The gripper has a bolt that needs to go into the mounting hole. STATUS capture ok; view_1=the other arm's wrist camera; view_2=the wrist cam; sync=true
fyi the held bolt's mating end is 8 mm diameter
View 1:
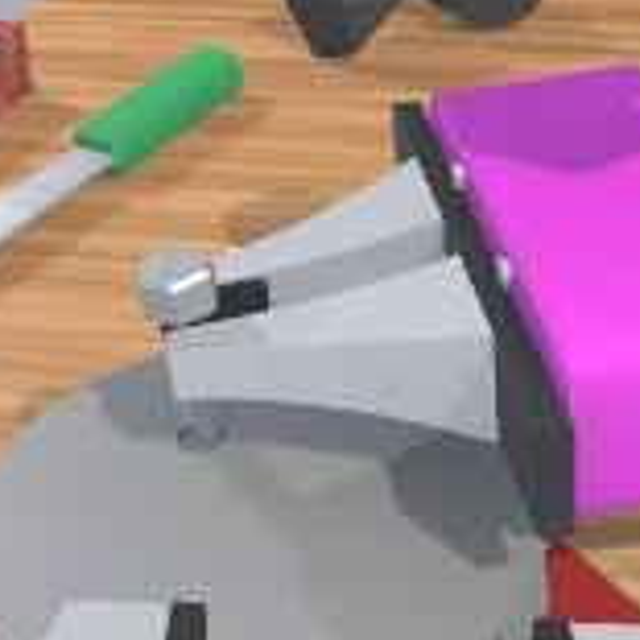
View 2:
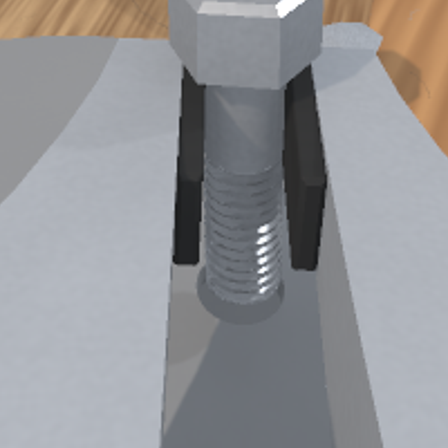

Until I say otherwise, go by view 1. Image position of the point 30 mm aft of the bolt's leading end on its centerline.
(177, 287)
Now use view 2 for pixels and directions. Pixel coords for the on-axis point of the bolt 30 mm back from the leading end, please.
(244, 21)
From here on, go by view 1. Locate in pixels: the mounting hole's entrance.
(201, 436)
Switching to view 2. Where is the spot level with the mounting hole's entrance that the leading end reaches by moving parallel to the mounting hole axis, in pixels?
(240, 302)
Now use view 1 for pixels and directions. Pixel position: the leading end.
(209, 419)
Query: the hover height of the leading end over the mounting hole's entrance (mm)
3.6 mm
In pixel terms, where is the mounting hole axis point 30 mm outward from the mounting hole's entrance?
(181, 299)
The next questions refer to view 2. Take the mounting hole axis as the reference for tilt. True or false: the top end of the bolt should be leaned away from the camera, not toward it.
False
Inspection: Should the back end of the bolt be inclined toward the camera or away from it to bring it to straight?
The back end should be inclined 4.1° toward the camera.
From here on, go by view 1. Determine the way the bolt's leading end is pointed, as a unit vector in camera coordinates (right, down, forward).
[0.14, 0.81, 0.58]
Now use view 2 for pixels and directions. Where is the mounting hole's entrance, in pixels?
(240, 286)
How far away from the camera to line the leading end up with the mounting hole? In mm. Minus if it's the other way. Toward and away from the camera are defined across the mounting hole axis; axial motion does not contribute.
2.0
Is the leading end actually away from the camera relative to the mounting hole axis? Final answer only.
No
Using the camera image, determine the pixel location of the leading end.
(242, 277)
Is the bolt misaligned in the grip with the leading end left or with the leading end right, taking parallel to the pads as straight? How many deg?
Right, 3.0 deg
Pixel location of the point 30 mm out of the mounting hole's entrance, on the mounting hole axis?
(259, 54)
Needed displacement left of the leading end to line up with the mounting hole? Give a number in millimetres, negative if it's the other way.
0.2
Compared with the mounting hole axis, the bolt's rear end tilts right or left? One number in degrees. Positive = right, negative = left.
-3.4
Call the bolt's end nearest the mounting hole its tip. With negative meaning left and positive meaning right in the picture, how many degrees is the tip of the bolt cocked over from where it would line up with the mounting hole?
3.4°
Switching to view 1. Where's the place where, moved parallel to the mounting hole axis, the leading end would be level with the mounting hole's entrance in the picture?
(211, 435)
